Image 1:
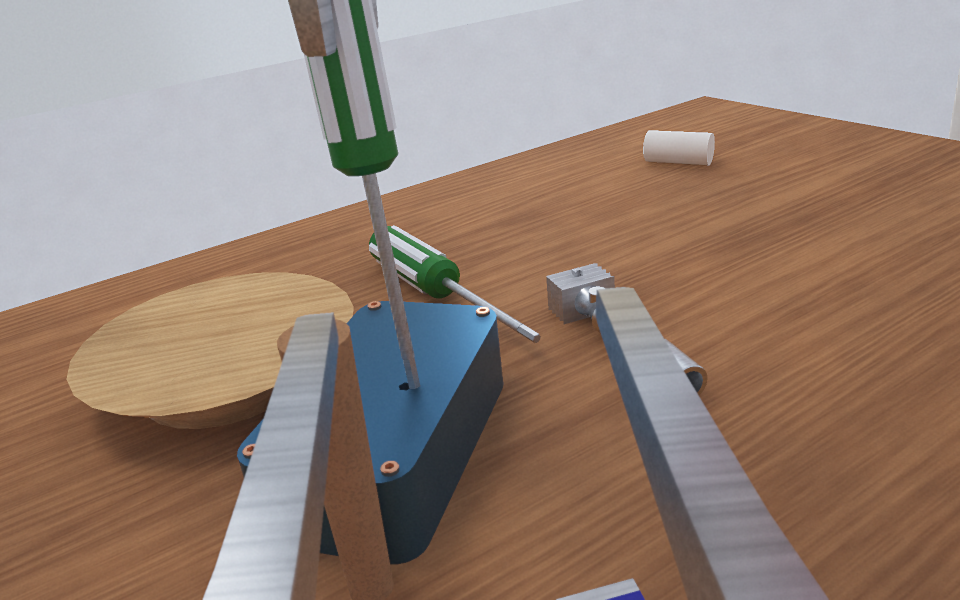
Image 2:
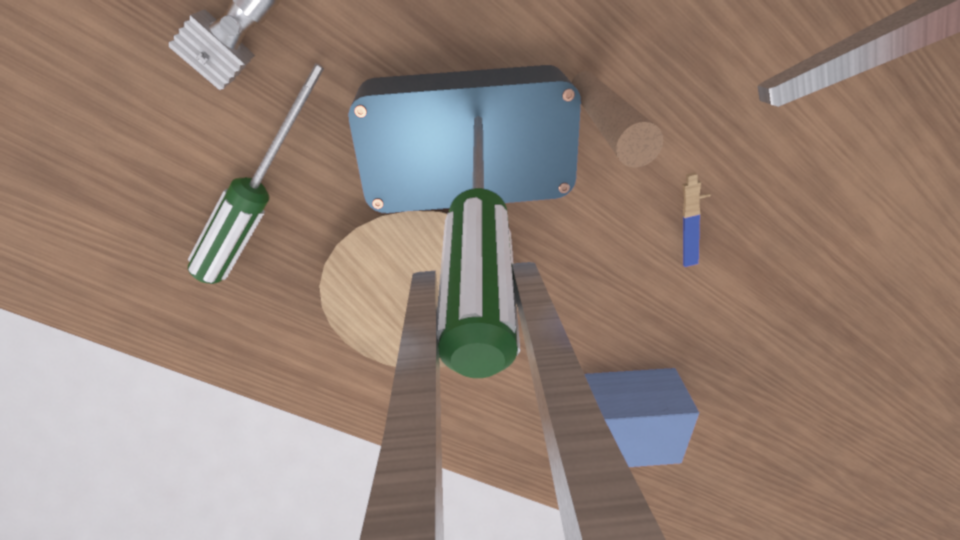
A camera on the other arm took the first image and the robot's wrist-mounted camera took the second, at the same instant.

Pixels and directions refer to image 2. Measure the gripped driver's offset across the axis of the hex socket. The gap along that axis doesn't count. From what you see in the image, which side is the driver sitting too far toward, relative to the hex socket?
The right

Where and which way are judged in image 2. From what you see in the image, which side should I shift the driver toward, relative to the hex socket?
The left

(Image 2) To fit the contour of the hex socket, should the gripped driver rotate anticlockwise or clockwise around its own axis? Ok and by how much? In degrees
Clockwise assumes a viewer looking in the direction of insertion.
0.0 degrees

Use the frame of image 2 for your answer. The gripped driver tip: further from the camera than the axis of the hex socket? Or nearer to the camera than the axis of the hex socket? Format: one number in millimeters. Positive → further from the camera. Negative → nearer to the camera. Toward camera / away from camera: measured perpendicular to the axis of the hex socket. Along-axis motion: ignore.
-3

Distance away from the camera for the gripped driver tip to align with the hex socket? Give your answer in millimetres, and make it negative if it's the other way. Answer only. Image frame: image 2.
3

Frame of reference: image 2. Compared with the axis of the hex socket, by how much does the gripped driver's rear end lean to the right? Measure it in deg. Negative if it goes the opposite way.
-5.4

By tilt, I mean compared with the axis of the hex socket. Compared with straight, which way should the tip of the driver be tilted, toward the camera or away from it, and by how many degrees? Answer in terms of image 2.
Away from the camera, 4.2°

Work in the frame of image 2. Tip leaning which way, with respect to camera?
Toward the camera.

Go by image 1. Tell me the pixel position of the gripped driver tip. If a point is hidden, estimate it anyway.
[414, 386]

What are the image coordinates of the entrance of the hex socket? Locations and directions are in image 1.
[405, 386]

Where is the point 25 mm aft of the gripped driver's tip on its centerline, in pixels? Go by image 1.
[398, 310]

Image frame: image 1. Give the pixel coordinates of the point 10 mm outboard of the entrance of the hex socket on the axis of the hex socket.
[400, 358]

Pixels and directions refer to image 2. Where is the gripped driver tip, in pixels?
[478, 120]

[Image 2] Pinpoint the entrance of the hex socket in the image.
[478, 127]

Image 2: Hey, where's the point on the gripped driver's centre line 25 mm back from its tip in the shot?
[478, 147]

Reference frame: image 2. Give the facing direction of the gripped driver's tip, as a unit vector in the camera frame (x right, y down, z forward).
[0.00, -0.64, 0.77]

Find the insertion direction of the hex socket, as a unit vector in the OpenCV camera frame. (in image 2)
[-0.08, -0.57, 0.82]

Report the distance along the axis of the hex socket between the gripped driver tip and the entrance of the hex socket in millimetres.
0 mm

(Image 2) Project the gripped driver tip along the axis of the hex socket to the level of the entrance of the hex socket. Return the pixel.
[478, 119]

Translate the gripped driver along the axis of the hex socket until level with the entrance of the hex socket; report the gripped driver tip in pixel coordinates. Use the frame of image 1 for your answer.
[414, 387]
